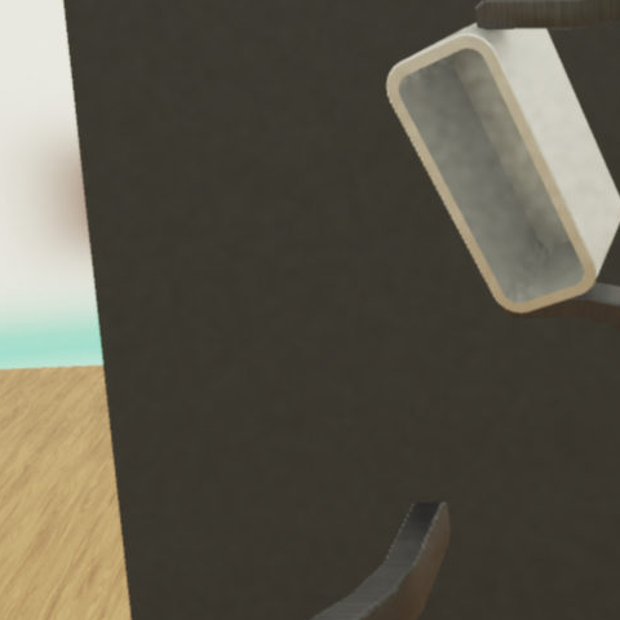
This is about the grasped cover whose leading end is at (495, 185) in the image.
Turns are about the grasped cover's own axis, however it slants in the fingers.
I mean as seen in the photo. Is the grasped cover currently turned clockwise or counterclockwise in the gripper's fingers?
counterclockwise
